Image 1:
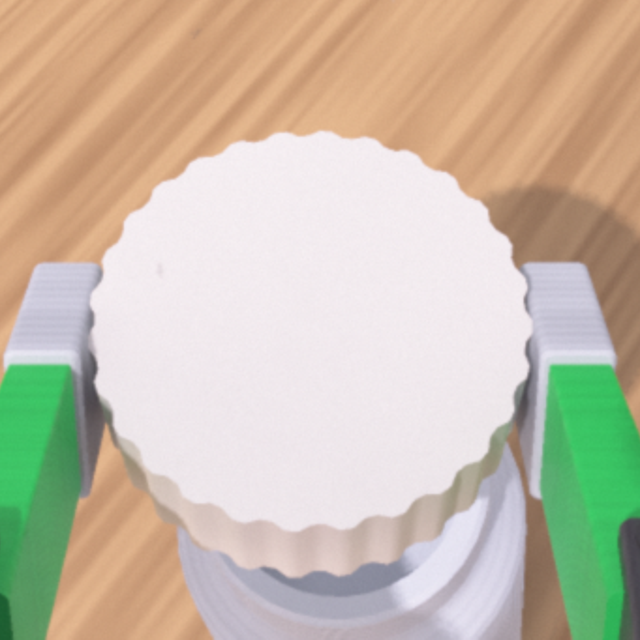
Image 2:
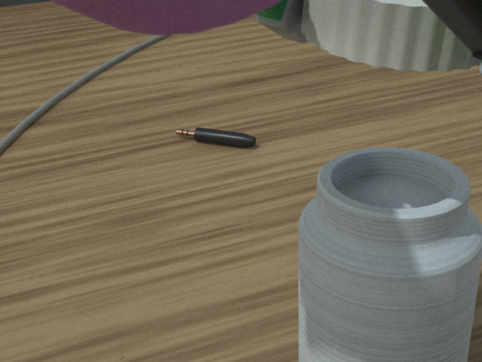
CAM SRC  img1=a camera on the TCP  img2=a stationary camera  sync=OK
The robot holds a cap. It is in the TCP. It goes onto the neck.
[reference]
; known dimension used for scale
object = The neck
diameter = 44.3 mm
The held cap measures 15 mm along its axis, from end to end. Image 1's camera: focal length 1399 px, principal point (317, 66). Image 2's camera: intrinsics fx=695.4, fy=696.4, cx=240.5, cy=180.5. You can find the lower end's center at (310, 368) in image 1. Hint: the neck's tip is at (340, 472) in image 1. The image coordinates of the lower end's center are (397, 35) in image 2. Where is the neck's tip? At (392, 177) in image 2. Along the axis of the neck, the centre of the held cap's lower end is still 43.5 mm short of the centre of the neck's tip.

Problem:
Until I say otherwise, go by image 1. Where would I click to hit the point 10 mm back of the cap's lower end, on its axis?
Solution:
(310, 331)
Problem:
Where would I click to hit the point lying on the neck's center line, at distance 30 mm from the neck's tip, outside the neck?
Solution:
(320, 387)
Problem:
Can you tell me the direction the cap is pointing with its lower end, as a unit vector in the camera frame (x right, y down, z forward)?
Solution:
[0.00, 0.61, 0.79]
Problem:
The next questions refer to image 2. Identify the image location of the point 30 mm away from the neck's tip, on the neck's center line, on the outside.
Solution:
(399, 80)
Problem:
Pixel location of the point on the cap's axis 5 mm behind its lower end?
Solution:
(401, 16)
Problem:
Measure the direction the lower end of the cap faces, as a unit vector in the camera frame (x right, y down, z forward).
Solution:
[-0.05, 0.86, 0.51]
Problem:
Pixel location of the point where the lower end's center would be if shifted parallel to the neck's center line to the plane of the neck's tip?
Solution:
(388, 183)
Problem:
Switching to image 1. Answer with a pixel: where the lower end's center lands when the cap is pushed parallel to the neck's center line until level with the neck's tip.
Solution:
(341, 496)
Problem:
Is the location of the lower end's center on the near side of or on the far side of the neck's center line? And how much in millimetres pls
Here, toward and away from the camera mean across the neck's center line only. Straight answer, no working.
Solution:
Near side, 3.7 mm
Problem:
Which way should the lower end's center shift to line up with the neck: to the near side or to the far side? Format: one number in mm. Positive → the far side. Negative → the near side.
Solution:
3.7
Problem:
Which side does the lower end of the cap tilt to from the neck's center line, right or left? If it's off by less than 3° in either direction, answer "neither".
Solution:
Left
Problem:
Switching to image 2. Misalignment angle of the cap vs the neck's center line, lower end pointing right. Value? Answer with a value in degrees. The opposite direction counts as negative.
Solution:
-5.5
